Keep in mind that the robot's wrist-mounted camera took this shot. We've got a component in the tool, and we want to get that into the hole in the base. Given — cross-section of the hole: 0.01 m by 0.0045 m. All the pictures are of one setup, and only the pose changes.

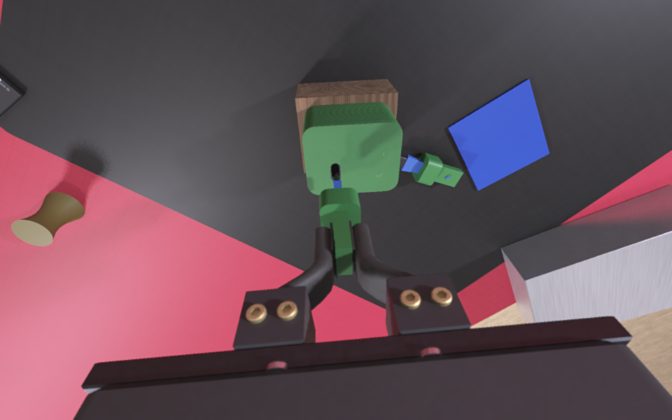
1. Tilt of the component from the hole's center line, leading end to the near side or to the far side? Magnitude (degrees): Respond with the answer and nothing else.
0°
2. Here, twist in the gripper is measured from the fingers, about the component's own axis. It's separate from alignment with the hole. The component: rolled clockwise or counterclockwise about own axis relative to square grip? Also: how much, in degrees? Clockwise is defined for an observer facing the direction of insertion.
clockwise, 2°
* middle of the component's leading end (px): [336, 182]
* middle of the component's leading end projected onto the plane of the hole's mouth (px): [336, 173]
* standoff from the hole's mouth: 9 mm

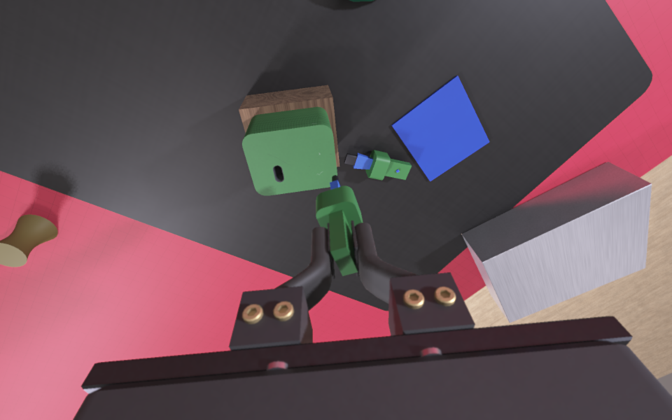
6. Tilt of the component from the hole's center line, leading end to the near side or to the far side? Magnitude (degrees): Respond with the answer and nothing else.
near side, 1°
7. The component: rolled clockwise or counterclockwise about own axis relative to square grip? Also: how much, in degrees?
counterclockwise, 14°
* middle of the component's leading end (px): [336, 182]
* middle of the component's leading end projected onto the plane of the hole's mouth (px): [331, 160]
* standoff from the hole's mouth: 25 mm

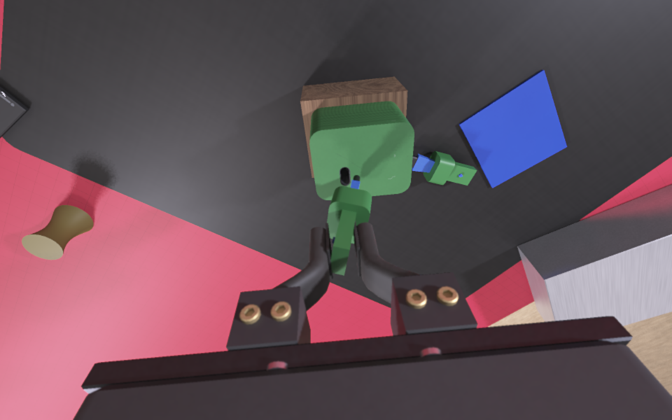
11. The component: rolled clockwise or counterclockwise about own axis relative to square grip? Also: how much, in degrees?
clockwise, 12°
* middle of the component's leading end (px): [355, 182]
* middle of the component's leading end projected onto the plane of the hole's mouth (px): [355, 178]
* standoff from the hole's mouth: 4 mm

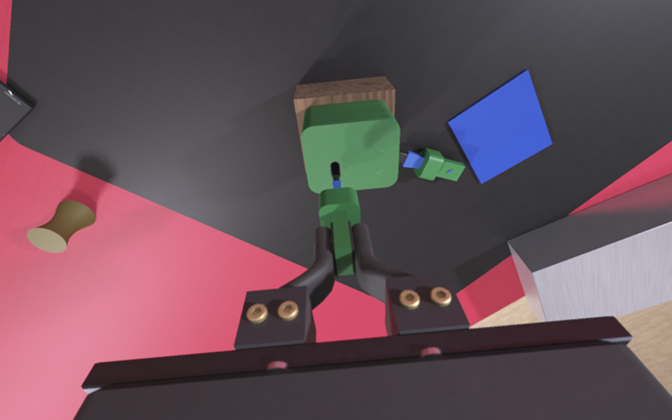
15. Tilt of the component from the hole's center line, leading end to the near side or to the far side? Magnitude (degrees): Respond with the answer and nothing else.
0°
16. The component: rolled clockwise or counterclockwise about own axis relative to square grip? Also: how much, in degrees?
0°
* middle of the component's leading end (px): [336, 182]
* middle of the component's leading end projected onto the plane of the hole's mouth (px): [335, 170]
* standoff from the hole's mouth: 12 mm
